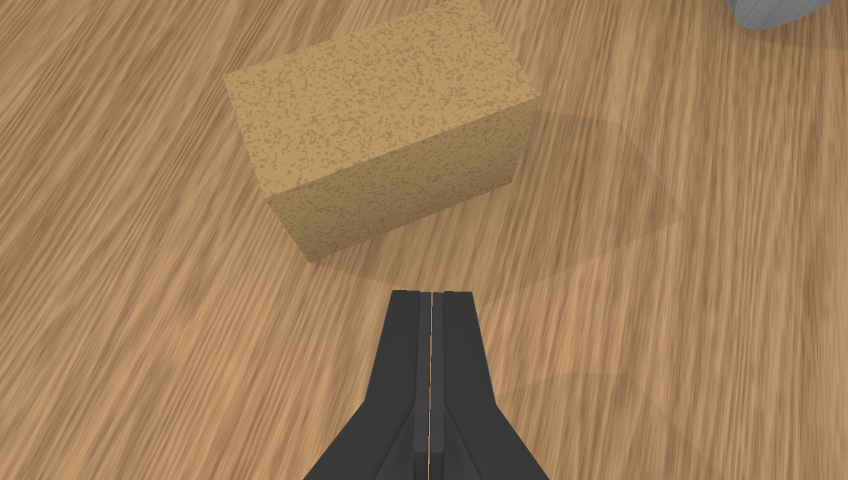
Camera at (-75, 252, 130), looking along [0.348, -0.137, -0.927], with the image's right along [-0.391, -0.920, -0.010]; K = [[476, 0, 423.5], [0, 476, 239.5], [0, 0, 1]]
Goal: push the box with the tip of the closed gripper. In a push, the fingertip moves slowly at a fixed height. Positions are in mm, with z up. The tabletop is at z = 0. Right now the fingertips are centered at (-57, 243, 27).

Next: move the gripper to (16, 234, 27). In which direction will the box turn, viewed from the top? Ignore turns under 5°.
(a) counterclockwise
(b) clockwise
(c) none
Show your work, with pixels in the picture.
The push goes from (431, 331) to (358, 74).
In the picture, it goes mostly up.
The center of mass is at (386, 136). Projected to the push's height, it's at (384, 122).
The push's line passes left of the center of mass.
Pushing up, left of the center of mass, turns it clockwise.
Answer: b
